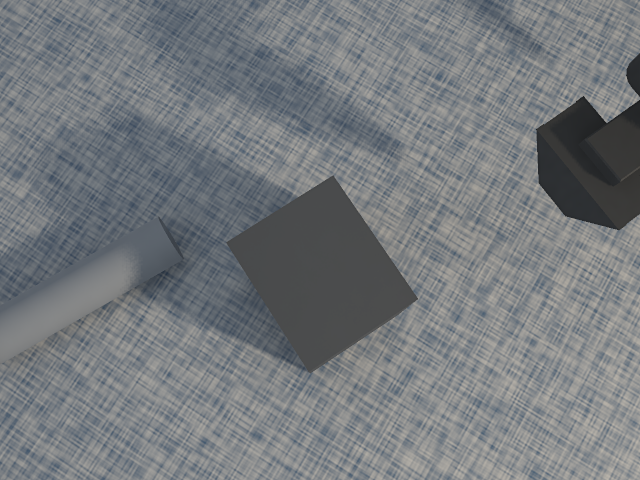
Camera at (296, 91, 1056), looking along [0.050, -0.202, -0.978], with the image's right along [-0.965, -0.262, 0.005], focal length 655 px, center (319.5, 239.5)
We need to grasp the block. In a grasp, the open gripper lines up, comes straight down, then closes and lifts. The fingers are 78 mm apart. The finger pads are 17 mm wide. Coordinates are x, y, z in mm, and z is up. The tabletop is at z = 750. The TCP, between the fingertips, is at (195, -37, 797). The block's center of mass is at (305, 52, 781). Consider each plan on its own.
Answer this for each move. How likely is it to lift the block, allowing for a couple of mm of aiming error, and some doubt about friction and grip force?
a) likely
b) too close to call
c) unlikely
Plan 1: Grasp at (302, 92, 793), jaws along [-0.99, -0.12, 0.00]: c
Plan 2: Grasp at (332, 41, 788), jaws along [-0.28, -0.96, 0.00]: b
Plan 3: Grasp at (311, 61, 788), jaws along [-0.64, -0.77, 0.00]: a
